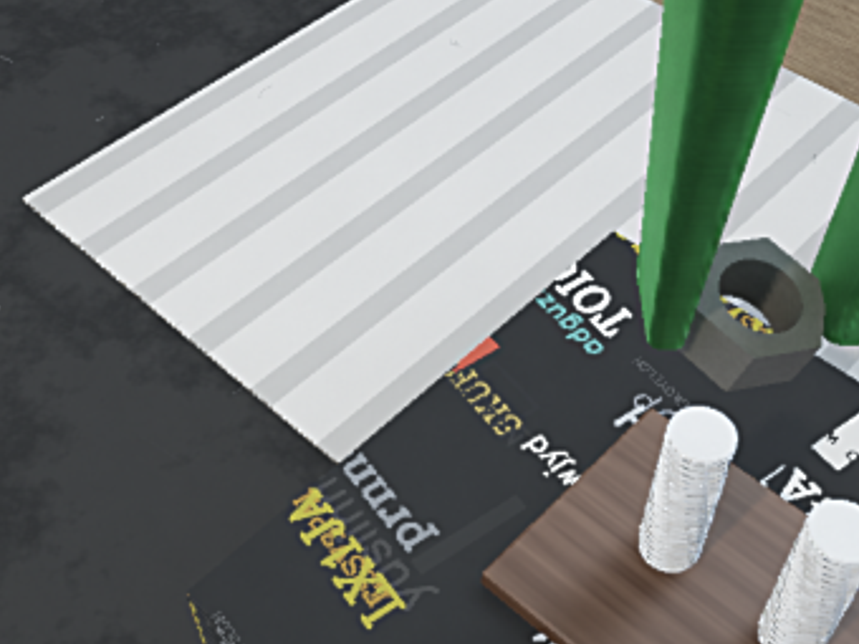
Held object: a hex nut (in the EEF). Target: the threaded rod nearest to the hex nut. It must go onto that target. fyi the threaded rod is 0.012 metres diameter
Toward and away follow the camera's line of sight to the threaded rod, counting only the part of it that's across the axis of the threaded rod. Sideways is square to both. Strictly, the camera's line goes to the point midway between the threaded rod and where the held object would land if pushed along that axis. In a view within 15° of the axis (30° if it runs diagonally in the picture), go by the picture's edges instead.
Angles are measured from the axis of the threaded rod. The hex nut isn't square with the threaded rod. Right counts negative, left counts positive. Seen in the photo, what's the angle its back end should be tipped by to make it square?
13°

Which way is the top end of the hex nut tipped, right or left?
It's tipped right.

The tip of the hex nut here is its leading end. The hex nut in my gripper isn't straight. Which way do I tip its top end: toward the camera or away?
Away from the camera.
